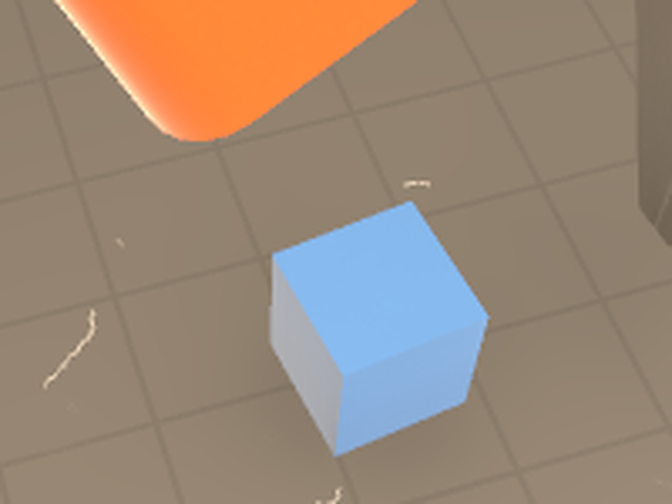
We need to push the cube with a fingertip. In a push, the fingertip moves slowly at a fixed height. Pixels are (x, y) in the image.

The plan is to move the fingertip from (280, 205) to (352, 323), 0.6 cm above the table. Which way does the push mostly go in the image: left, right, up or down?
down

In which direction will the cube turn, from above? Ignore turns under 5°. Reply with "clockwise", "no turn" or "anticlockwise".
no turn
